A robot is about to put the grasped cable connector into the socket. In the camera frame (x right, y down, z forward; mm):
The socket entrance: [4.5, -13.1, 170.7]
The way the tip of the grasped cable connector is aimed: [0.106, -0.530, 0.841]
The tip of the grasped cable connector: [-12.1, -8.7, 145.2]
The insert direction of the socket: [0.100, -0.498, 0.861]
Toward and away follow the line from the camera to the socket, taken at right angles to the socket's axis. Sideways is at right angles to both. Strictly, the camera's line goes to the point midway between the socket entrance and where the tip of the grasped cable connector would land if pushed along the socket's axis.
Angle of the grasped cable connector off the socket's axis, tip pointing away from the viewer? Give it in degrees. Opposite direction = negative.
-2
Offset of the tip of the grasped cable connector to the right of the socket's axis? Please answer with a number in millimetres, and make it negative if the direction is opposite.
-16
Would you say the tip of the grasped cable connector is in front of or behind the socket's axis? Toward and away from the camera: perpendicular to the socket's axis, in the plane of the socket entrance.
in front
